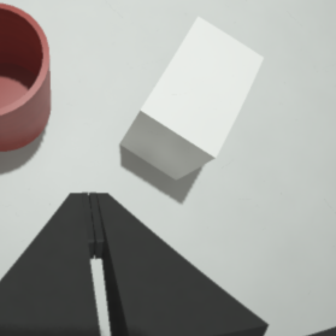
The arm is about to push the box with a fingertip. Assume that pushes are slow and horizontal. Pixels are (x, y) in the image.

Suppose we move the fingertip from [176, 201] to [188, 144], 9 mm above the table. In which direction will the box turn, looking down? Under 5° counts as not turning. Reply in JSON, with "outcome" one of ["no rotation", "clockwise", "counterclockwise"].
{"outcome": "counterclockwise"}
